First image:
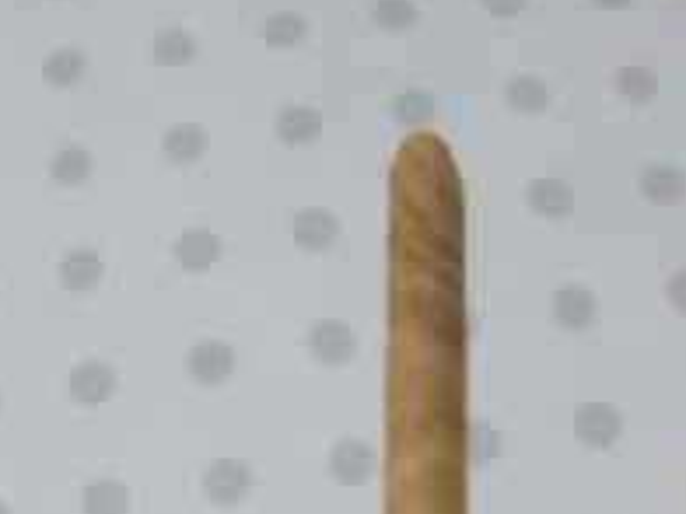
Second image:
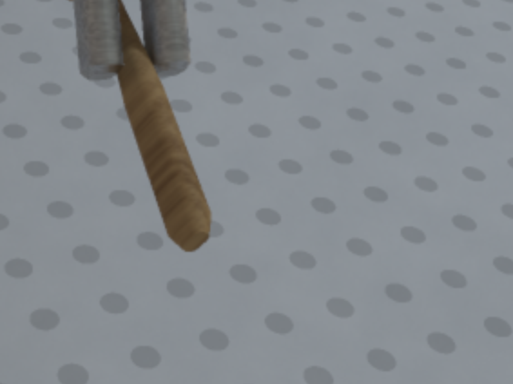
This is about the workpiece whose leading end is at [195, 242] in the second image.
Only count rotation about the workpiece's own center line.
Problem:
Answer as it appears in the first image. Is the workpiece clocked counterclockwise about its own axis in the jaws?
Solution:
yes

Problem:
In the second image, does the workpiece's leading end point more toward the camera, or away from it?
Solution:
toward

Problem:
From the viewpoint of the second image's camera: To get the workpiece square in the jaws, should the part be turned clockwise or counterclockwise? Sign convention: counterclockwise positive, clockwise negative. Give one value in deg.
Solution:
31

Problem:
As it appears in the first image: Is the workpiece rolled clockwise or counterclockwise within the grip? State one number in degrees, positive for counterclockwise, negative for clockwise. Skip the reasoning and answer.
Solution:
31
